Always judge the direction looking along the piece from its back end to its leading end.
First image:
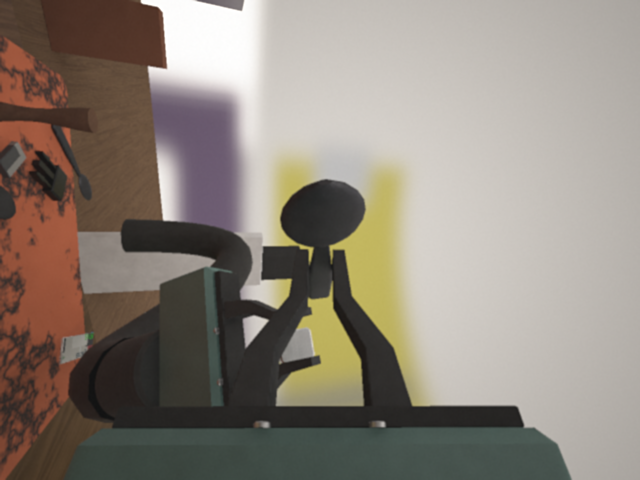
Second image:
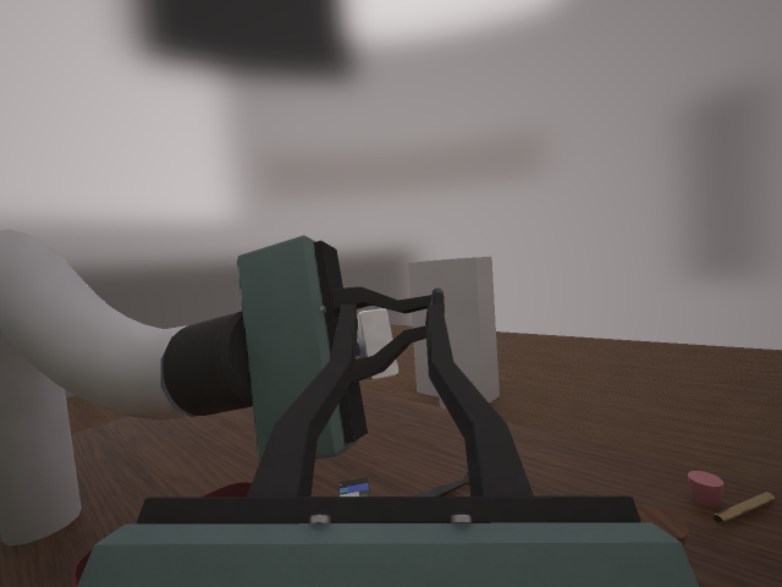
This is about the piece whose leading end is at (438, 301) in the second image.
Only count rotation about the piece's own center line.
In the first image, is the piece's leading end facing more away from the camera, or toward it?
away
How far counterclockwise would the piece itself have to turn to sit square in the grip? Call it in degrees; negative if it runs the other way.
-7.8
